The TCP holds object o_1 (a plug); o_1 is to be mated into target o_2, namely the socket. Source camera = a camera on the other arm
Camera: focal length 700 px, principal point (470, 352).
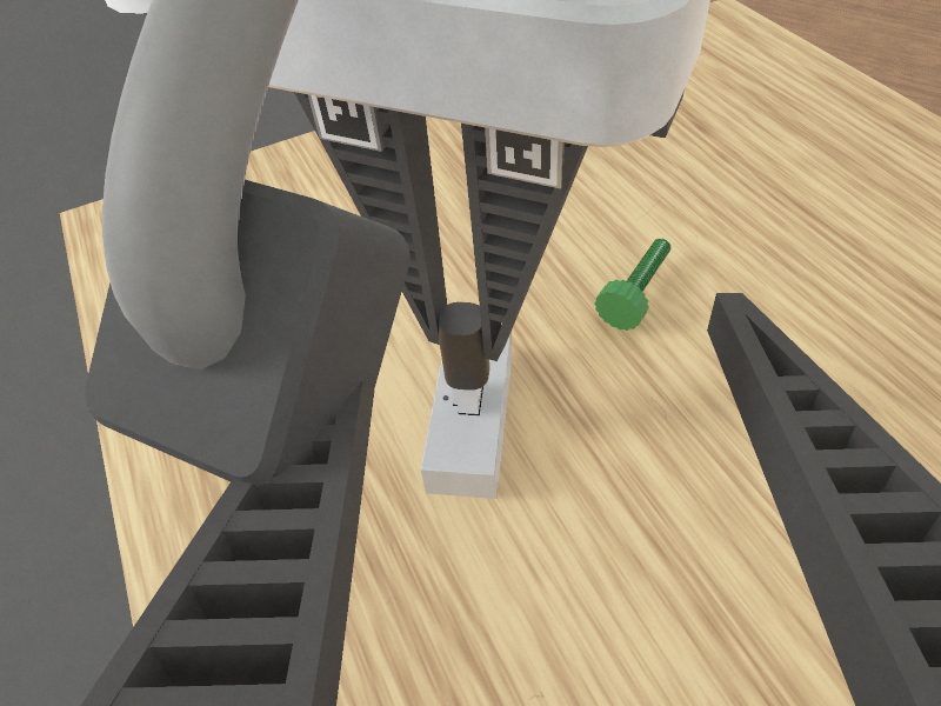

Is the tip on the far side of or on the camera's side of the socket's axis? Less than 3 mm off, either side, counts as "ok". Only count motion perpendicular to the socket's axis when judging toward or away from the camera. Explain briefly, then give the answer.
Tip at (470, 399), socket at (470, 400)
Gap along the axis ≈ 0.2 mm
Pushed straight in, it lands at (470, 400)
Its miss has a component of 0.1 px away from the camera
Scale that way ≈ 2.4 px/mm
Offset = 0.1 / 2.4 = 0.0 mm
Answer: ok
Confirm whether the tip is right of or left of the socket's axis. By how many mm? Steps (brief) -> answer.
Tip at (470, 399), socket at (470, 400)
Gap along the axis ≈ 0.2 mm
Pushed straight in, it lands at (470, 400)
Its miss has a component of 0.2 px left
Scale that way ≈ 2.94 px/mm
Offset = 0.2 / 2.94 = 0.1 mm
Answer: left, 0.1 mm
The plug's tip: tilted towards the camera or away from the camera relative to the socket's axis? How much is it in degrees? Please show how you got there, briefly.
If it were straight, the plug would be seen about 36° from end-on
It's seen about 36° from end-on
Its upper end leans 36 - 36 = 0°
Answer: 0°
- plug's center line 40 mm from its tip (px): (461, 321)
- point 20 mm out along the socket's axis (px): (466, 363)
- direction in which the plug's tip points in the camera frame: [0.07, 0.63, 0.77]
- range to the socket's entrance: 23.9 cm
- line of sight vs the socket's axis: 36°
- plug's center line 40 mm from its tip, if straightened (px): (462, 321)
